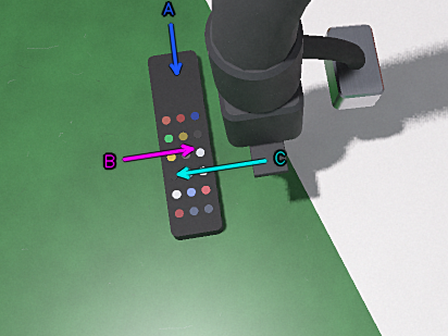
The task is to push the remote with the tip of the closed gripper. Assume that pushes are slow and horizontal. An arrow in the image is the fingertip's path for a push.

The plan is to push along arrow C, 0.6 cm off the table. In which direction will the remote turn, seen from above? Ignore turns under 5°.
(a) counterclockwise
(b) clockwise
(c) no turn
b
